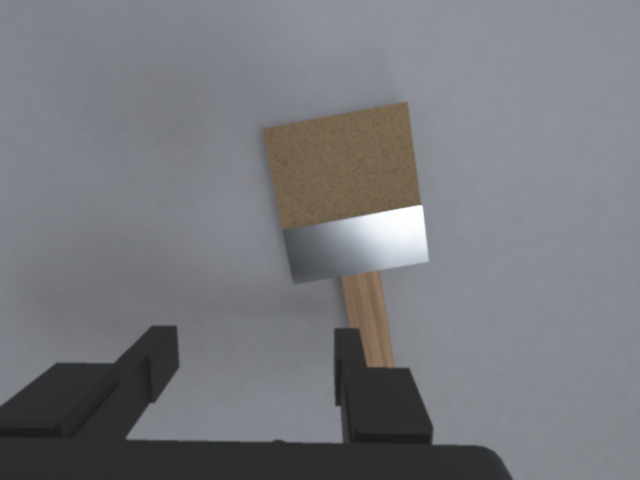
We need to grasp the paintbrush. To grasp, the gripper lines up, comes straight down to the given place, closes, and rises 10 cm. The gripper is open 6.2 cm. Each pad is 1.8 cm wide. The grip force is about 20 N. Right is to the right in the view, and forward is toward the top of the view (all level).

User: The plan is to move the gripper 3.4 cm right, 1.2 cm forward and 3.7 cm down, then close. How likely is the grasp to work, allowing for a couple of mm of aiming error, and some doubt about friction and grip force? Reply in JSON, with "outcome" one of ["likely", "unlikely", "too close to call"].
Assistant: {"outcome": "likely"}
